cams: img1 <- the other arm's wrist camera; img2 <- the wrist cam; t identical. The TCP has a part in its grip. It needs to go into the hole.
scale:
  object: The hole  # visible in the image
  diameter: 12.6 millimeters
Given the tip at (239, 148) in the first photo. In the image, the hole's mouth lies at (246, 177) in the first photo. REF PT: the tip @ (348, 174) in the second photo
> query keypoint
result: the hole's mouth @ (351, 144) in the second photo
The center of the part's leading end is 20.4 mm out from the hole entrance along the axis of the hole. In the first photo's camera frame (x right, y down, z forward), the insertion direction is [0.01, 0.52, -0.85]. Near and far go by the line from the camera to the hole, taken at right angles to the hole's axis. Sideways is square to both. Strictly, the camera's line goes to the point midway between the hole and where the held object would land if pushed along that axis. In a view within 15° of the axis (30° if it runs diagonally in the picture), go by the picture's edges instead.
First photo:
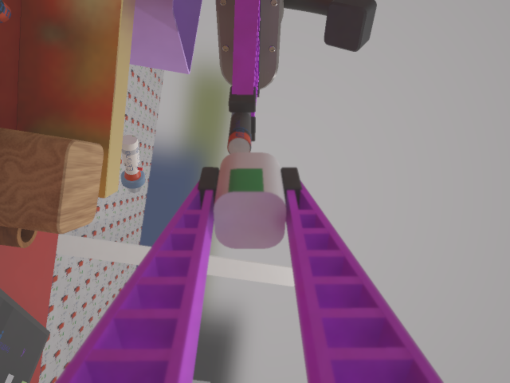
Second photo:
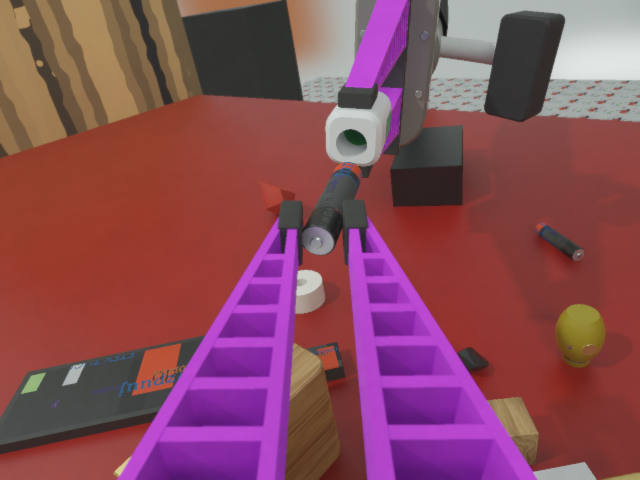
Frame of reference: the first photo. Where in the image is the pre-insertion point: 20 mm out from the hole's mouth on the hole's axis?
(246, 154)

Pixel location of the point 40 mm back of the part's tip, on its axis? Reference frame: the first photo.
(241, 116)

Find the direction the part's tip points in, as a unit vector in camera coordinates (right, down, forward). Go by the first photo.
[0.01, 0.52, -0.85]

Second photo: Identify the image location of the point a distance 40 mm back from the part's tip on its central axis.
(320, 233)

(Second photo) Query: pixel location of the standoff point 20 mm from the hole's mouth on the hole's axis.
(340, 165)

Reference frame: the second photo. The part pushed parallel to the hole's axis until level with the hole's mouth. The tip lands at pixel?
(358, 152)

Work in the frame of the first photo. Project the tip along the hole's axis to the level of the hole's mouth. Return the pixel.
(237, 170)

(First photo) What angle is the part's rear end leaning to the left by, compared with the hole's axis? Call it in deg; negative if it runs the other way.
0

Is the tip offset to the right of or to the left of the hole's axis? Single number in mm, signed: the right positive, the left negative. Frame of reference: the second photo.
4.0
